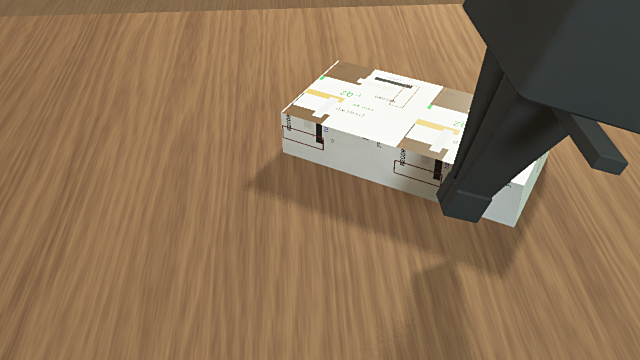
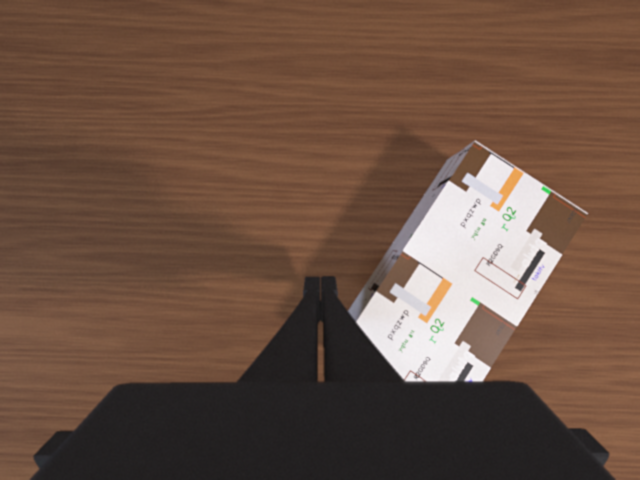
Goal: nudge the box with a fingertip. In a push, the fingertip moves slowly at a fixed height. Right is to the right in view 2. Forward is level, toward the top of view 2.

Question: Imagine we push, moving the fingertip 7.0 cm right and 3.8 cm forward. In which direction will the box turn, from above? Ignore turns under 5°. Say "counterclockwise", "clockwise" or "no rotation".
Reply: clockwise
